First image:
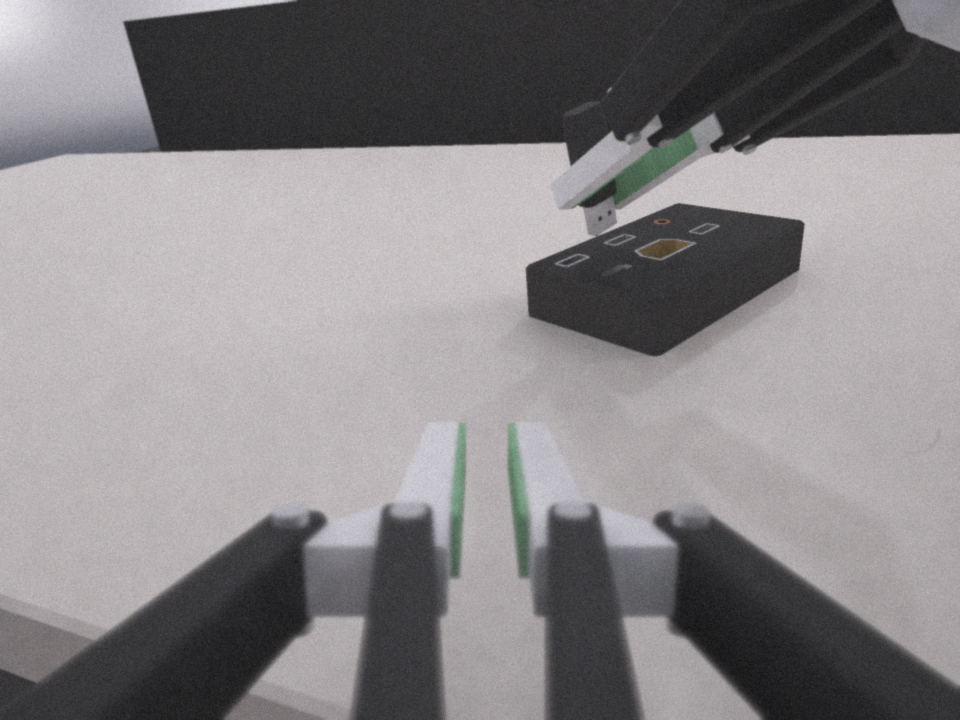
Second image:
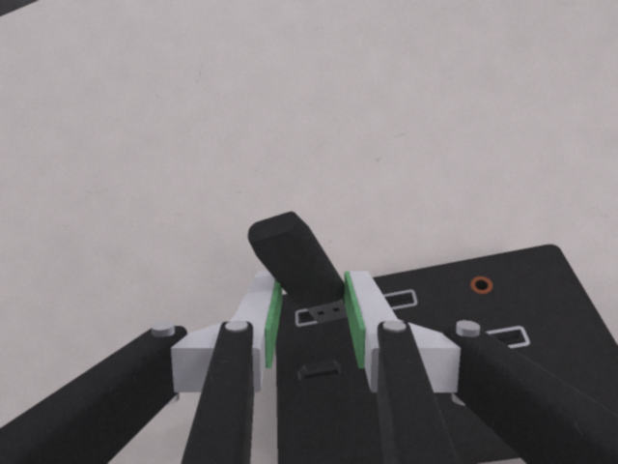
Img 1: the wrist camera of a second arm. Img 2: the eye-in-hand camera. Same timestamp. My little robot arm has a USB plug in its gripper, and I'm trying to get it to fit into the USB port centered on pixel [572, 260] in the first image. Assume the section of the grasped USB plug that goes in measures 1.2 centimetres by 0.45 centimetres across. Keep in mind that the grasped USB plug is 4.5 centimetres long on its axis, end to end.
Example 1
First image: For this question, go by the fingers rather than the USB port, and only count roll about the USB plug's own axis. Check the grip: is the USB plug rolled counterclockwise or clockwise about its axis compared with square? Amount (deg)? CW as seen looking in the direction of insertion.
0°

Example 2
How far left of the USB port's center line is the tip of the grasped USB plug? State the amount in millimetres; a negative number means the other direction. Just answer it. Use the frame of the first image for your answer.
-11.7

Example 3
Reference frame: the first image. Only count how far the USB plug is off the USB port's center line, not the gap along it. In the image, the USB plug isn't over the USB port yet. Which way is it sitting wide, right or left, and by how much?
Right, 11.7 mm

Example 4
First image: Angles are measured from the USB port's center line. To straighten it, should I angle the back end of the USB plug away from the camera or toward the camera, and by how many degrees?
Away from the camera, 6 degrees

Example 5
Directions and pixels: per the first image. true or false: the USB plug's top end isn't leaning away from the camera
true

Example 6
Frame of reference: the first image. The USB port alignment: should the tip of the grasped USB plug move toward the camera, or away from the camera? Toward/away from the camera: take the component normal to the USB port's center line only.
toward

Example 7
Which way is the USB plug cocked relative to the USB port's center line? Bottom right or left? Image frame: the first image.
right

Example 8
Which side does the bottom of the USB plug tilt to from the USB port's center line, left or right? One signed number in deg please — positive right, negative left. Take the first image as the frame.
9

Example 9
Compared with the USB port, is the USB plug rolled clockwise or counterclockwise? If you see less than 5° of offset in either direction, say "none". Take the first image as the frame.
none

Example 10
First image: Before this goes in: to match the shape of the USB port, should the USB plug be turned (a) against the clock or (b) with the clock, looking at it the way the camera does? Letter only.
a
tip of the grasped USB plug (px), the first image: (602, 229)
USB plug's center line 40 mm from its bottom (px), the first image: (584, 123)
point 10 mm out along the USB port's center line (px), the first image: (571, 235)
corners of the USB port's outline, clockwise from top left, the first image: (557, 263), (578, 254), (587, 257), (566, 266)
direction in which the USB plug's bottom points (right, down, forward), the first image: [0.25, 0.82, 0.51]
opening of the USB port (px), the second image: (314, 315)
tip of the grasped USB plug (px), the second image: (334, 314)
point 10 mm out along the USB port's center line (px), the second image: (308, 300)
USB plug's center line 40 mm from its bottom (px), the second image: (280, 239)
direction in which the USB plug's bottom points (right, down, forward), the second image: [0.40, 0.63, 0.67]
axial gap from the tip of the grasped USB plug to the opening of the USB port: 11.3 mm
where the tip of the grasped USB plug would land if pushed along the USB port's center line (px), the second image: (340, 330)
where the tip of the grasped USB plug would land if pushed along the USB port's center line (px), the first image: (603, 257)

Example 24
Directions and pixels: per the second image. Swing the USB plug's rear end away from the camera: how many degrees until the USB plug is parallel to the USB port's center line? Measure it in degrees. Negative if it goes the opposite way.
-5
